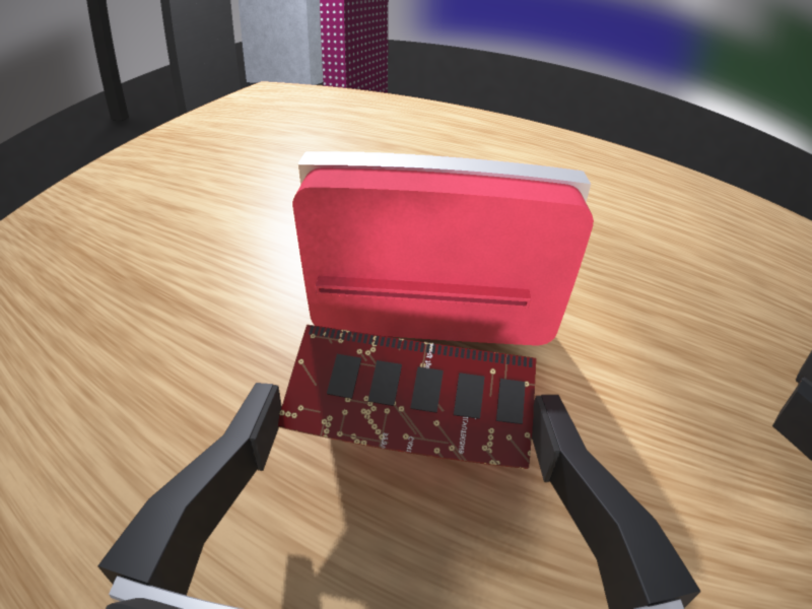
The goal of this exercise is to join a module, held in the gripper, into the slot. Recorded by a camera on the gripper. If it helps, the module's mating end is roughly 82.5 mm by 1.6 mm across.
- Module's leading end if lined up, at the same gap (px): [419, 345]

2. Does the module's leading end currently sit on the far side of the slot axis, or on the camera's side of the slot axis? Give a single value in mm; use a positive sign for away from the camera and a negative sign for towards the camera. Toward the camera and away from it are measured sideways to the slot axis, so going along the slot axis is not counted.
-1.4

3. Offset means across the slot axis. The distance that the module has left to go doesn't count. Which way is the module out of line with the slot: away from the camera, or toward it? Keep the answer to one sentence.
It is out of line toward the camera.
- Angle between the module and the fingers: 33°
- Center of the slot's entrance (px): [422, 296]
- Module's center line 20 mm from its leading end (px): [410, 395]

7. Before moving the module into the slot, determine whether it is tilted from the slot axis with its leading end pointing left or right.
Right

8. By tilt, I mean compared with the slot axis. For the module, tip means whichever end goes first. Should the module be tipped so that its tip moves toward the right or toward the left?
Its tip should move toward the left.
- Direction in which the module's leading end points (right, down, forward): [0.17, -0.84, 0.51]
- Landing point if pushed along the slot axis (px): [423, 294]
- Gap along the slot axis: 25.4 mm
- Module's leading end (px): [419, 342]

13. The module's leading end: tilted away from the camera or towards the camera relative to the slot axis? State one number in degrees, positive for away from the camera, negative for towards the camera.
-16

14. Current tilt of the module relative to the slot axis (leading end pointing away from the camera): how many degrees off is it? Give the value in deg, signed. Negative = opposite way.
-16
